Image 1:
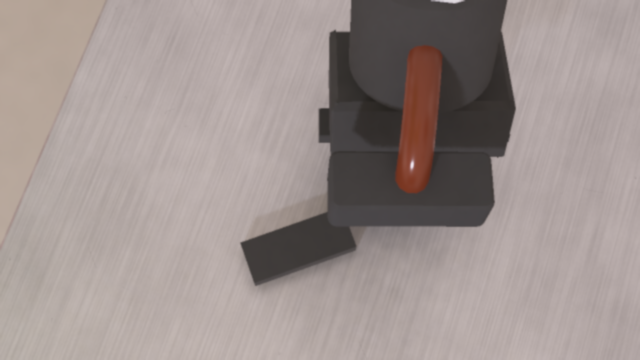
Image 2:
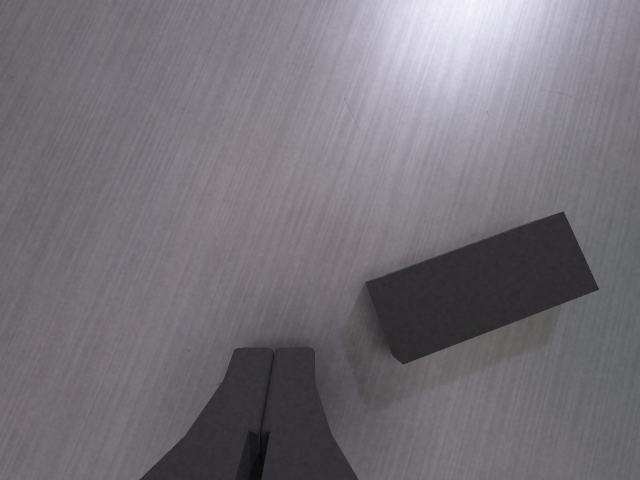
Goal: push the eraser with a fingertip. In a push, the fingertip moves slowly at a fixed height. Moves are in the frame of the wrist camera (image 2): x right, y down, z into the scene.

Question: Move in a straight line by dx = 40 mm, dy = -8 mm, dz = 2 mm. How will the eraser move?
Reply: It slides, and turns counterclockwise by about 10° (seen from above).
